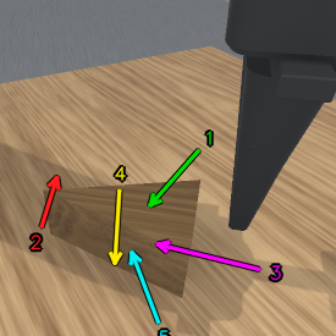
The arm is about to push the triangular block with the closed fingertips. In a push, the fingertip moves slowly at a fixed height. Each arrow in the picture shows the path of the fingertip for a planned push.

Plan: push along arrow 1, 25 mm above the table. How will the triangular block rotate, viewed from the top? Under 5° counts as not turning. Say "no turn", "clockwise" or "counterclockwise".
clockwise
